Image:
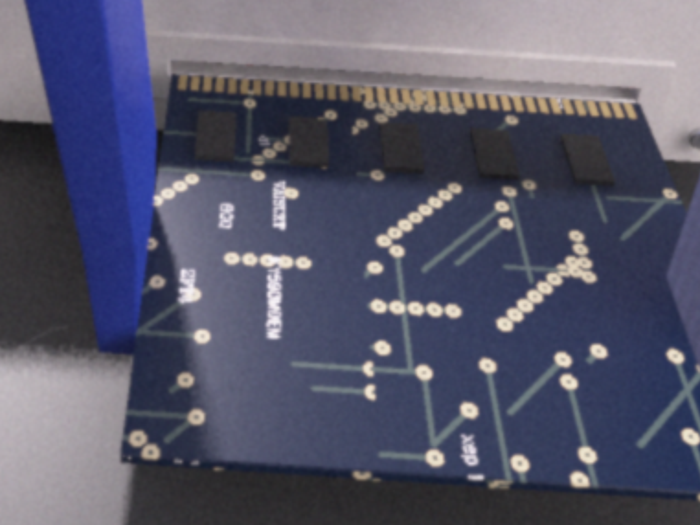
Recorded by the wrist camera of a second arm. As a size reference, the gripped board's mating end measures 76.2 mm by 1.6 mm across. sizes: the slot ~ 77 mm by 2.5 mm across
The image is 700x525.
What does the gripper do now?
It's lined up and straight, so guide it straight in.
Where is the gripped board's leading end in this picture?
[404, 91]
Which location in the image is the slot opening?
[403, 81]
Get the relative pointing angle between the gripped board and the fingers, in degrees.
90
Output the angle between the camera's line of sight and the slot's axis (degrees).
39
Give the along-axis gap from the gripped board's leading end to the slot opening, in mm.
2
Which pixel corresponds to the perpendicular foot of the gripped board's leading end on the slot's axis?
[404, 91]
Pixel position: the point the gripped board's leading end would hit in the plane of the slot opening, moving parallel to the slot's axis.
[403, 81]
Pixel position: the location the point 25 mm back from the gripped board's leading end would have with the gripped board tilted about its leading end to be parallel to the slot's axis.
[422, 203]
